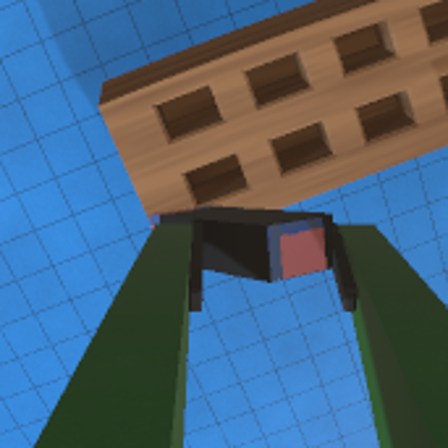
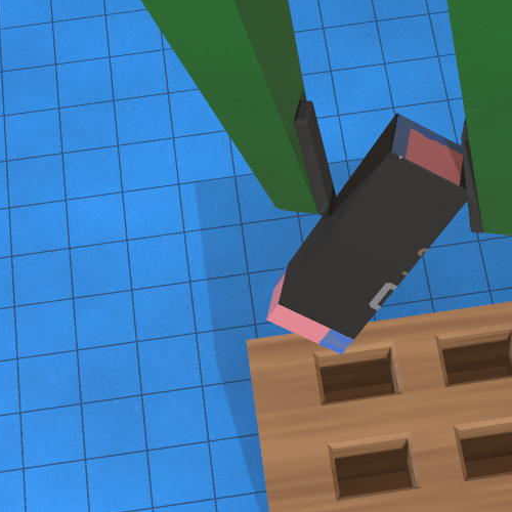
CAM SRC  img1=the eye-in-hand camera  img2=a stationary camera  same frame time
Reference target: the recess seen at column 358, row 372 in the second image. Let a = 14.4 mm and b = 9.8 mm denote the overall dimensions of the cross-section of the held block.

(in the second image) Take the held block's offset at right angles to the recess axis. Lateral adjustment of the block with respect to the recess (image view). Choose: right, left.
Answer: Right

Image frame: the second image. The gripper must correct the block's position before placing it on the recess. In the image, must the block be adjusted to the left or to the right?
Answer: To the right

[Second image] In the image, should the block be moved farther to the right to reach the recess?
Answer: Yes

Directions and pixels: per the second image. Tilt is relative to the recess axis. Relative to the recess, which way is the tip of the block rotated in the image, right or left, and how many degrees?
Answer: Left, 30 degrees

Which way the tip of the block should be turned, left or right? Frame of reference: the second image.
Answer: It should be turned to the right.

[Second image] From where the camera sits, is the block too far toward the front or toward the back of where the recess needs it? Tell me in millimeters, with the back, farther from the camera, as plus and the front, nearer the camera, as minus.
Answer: -12 mm

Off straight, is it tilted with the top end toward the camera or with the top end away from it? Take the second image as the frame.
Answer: Top away

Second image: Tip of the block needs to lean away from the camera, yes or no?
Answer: Yes

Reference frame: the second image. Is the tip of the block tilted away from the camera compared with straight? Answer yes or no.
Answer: no

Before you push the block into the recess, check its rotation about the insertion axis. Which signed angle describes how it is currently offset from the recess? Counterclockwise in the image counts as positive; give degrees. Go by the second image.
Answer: -20°

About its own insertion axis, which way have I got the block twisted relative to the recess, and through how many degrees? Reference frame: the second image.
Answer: Clockwise, through 20 degrees.

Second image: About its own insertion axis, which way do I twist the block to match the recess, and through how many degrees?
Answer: Counterclockwise, through 20 degrees.
